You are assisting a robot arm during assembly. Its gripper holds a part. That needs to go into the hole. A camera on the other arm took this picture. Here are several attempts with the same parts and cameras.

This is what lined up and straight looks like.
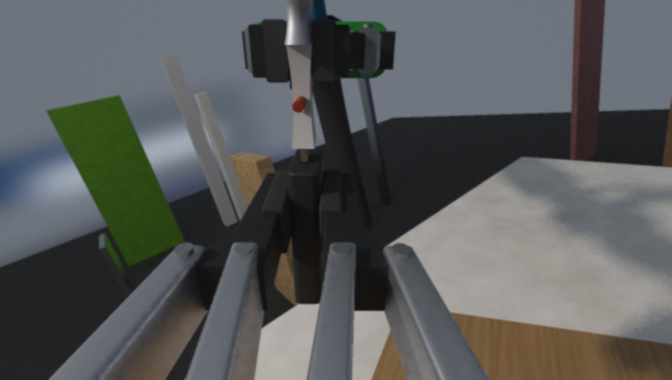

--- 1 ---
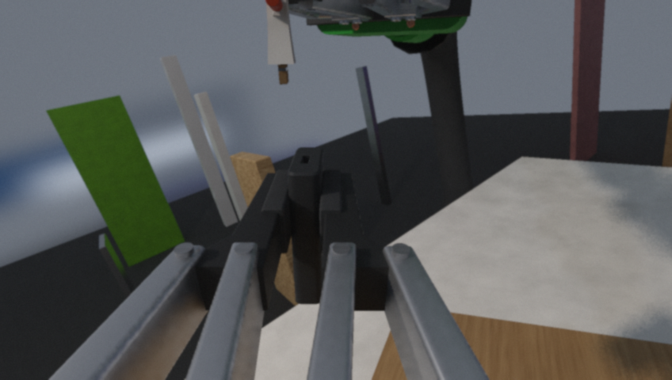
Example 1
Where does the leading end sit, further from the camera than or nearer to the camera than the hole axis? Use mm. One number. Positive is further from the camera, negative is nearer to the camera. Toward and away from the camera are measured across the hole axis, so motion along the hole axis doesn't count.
-4.7
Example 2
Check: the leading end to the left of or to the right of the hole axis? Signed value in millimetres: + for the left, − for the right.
6.0
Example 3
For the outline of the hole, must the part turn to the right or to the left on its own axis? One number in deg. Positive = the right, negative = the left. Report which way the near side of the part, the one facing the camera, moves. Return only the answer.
-4
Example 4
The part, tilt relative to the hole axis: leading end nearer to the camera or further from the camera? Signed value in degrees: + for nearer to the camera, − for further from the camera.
0
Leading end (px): (284, 83)
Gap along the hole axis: 27.3 mm

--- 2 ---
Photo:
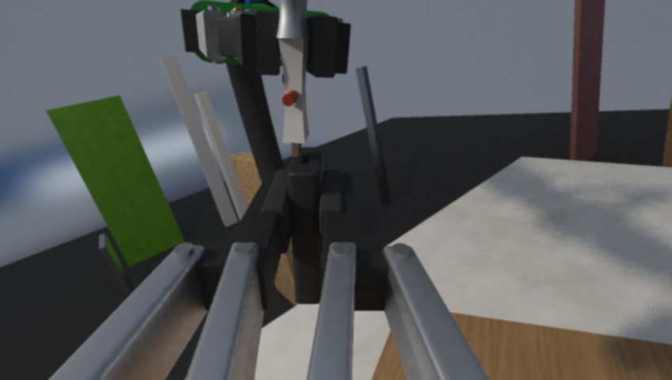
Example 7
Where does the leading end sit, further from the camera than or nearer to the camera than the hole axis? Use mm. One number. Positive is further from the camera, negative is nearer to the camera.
1.2
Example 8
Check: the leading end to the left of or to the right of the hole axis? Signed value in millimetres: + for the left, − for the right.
3.1
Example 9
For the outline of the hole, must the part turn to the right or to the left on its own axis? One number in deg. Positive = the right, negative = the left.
1
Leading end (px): (297, 153)
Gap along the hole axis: 1.9 mm

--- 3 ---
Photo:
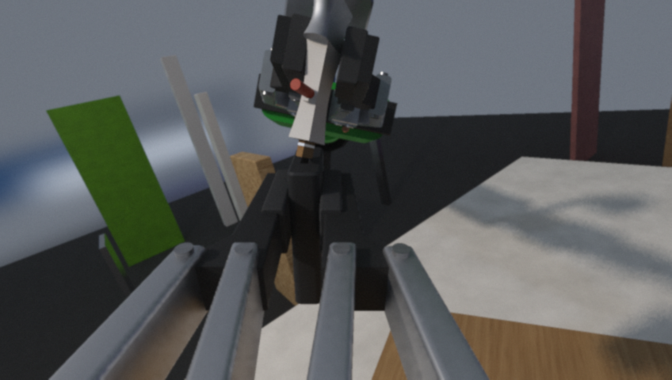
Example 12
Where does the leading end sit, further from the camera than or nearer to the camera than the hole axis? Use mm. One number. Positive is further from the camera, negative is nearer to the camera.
-3.6
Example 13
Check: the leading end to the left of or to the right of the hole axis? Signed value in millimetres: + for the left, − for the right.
0.5
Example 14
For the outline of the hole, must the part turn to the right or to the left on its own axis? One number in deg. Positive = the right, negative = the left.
20
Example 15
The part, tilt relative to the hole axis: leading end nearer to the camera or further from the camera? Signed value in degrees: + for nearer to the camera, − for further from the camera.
17
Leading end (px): (304, 157)
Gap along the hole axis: 1.8 mm

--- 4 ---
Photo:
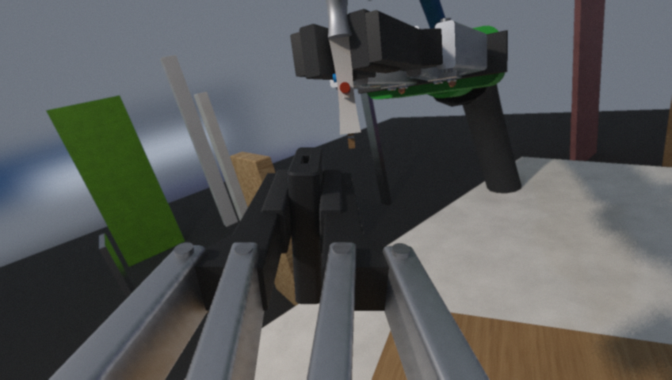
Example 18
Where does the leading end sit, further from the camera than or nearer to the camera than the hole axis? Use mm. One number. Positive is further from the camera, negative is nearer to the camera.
7.6
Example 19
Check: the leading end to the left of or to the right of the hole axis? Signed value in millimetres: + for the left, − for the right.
-17.8
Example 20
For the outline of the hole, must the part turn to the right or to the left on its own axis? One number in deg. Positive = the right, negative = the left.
3
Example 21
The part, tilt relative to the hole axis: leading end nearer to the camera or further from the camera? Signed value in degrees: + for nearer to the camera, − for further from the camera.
10
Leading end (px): (352, 147)
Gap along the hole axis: 2.3 mm

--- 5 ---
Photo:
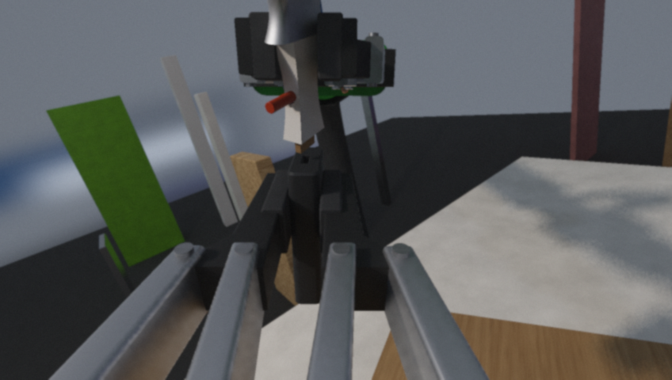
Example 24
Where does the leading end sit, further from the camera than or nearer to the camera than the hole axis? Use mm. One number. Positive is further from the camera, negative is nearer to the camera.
1.7
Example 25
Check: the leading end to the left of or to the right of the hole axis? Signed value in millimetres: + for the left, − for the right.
-0.1
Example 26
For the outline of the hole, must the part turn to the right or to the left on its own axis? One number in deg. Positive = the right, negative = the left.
30
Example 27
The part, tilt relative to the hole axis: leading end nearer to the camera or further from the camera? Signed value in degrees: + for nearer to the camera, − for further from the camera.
-13
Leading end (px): (305, 147)
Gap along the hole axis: 3.9 mm
